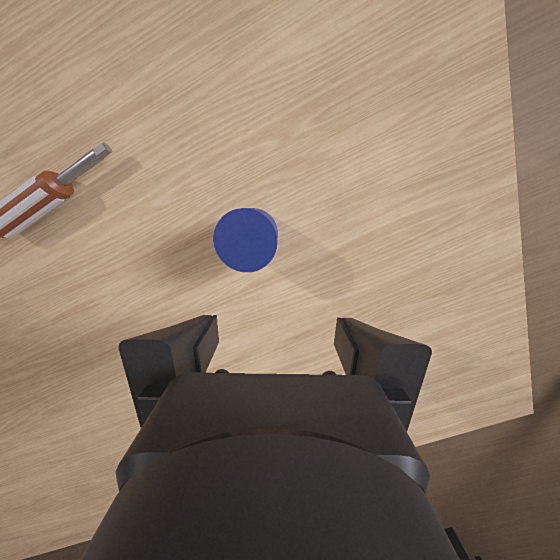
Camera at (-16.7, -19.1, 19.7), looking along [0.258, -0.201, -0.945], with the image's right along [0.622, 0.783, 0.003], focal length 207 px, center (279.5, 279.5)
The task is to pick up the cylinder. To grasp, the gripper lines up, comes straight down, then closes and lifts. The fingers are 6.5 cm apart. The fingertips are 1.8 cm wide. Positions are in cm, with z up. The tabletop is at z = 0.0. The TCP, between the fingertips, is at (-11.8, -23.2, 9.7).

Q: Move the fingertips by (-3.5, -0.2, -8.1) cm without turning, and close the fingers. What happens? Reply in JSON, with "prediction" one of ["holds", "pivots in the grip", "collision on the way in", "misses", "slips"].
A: {"prediction": "holds"}
